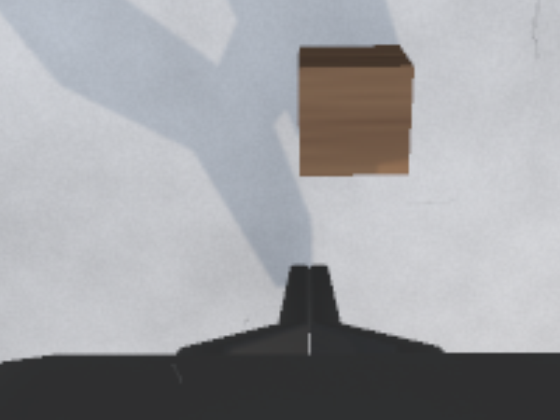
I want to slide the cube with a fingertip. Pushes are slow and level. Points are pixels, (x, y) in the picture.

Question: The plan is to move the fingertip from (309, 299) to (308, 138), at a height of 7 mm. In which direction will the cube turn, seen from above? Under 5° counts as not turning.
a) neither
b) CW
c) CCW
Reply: b
